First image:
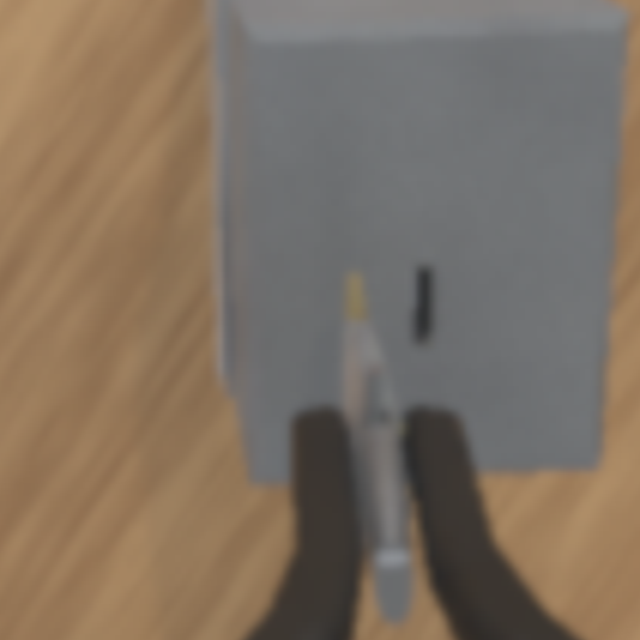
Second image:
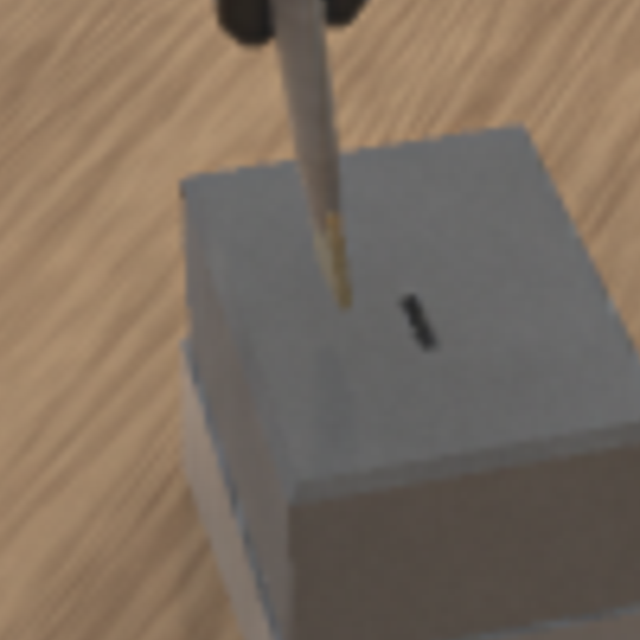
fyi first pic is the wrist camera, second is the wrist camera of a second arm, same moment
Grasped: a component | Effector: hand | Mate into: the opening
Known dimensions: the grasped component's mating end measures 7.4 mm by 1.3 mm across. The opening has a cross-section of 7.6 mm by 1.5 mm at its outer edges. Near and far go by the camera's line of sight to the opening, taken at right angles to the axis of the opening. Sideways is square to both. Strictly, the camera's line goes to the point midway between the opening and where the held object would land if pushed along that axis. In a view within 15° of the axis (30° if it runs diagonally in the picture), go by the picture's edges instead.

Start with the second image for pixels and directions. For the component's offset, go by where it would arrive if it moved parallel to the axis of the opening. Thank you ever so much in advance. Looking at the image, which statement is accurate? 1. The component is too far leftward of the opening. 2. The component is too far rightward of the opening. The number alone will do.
1
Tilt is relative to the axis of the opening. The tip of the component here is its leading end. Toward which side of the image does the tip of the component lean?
Right
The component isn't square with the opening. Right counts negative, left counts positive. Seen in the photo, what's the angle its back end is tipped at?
6°
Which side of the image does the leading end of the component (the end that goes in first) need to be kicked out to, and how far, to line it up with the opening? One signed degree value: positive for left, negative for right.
6°
